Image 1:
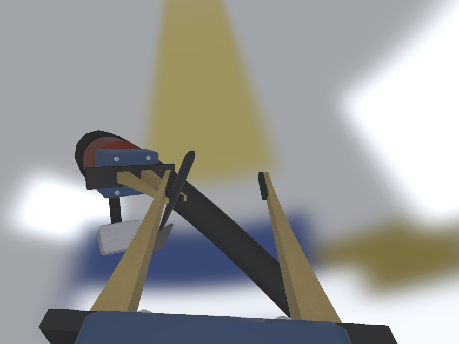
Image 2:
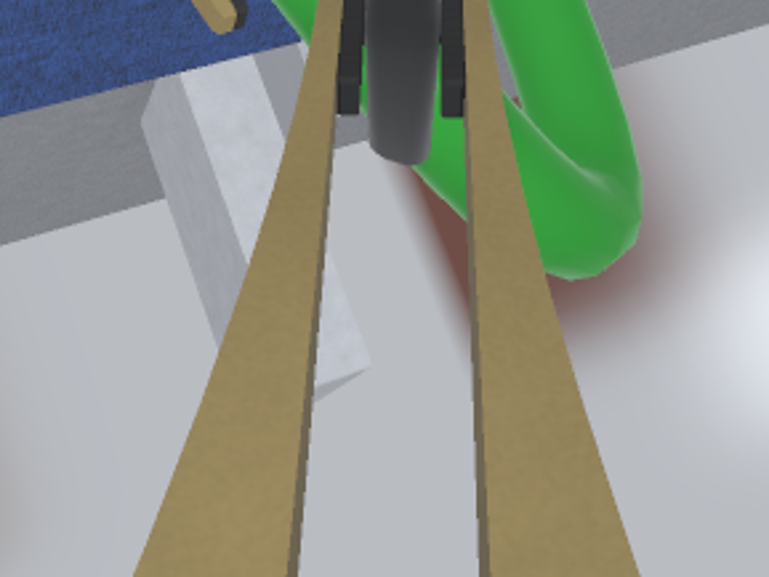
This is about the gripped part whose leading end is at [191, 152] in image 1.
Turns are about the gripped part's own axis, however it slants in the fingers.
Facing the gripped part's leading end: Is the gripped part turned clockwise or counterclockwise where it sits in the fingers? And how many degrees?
Counterclockwise, 17°

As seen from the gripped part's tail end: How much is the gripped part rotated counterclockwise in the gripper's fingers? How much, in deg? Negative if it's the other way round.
-17

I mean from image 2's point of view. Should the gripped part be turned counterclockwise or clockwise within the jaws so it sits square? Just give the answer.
Counterclockwise
